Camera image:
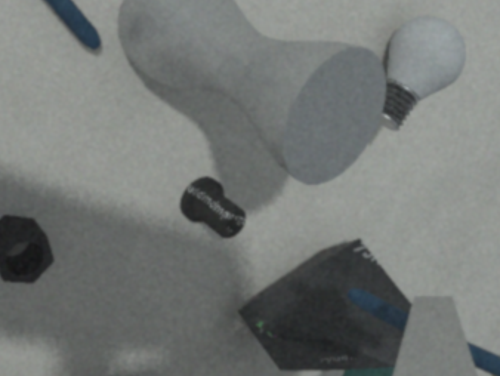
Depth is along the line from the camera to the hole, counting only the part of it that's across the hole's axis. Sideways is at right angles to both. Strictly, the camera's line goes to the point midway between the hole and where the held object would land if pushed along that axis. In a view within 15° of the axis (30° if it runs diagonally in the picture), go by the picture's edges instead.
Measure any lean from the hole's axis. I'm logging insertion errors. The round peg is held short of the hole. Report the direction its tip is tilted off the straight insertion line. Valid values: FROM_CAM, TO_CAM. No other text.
FROM_CAM

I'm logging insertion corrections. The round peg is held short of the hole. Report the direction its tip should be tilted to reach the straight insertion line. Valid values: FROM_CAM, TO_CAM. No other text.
TO_CAM

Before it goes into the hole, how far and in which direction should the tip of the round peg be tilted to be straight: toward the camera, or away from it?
12.4° toward the camera

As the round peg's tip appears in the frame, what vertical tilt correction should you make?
Tip tilted up

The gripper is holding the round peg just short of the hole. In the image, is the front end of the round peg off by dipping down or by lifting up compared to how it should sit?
down

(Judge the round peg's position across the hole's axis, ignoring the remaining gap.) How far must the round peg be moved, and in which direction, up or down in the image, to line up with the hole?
2.5 mm down

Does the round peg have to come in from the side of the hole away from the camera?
Yes

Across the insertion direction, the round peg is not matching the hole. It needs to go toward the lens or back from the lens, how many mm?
Toward the lens, 2.4 mm.
